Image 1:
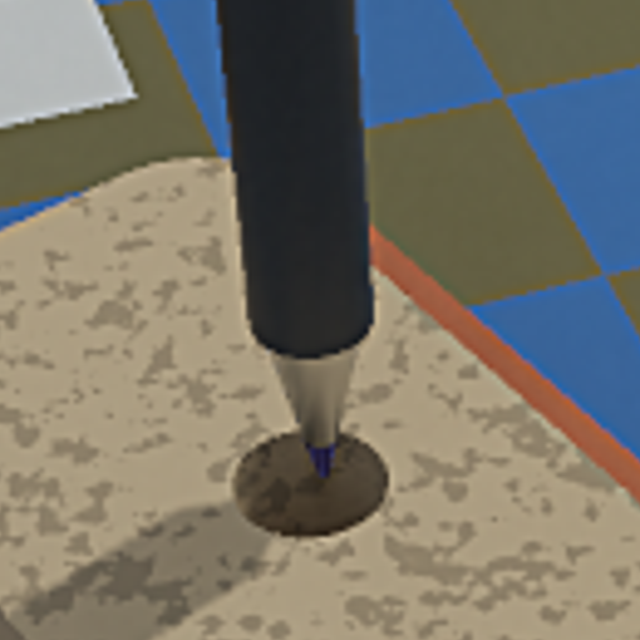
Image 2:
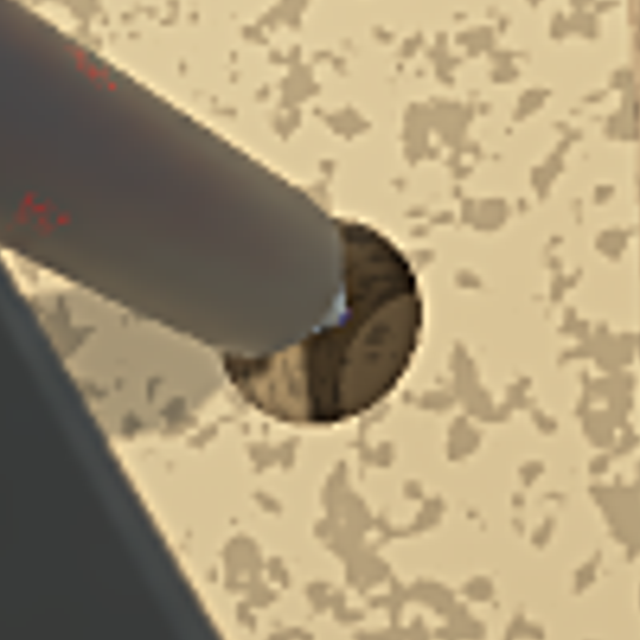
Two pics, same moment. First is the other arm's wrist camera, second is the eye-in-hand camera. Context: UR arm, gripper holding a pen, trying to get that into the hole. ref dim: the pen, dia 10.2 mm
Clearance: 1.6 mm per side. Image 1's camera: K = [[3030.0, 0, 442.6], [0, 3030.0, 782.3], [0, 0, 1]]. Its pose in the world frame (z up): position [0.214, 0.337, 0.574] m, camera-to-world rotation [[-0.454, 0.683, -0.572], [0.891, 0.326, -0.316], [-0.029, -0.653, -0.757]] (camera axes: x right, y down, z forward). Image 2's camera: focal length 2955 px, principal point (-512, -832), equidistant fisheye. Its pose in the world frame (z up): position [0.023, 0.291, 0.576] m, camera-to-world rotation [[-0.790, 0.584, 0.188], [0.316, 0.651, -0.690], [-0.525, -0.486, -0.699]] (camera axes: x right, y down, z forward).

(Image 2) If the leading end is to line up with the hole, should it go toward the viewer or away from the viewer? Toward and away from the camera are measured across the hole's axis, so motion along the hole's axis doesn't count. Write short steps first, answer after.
Image 2: leading end at (341, 316), hole at (318, 321)
Image 1: leading end at (323, 472), hole at (310, 482)
Let g be the gap along the axis, d the offset away from image 2's camera, and s the offset downward in image 2
s ≈ -0.9 mm
In image 2 it looks -1.1 mm out along the axis: 0.33 g + 0.94 d + 0.01 s = -1.1
In image 1 it looks 0.7 mm out along the axis: 0.73 g + 0.01 d - 0.69 s = 0.7
Solving: g = 0.1 mm, d = -1.2 mm
So: away
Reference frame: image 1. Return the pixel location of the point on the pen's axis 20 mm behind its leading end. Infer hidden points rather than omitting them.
(308, 288)
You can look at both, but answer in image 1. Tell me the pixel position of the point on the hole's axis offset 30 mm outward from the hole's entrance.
(285, 198)
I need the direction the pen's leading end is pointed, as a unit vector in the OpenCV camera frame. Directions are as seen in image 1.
[0.03, 0.65, 0.76]
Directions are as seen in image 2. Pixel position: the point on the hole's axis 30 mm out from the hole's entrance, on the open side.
(157, 235)
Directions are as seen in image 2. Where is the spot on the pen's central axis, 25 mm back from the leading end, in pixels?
(213, 244)
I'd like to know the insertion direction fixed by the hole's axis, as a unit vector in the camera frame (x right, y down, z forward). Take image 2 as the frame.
[0.53, 0.49, 0.70]
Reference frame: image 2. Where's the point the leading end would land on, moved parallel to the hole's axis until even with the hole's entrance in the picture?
(341, 316)
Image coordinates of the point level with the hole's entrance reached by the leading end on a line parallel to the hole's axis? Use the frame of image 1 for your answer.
(323, 474)
